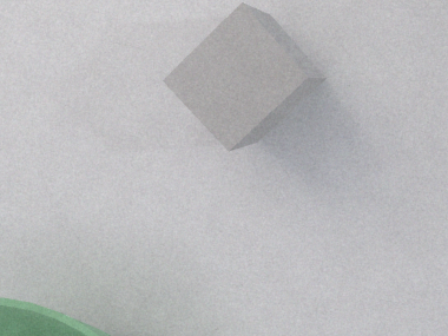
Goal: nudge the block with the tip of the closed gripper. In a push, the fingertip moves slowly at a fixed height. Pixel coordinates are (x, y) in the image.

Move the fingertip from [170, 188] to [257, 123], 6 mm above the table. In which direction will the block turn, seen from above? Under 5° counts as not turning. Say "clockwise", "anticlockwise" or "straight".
anticlockwise

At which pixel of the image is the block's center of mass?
[250, 79]
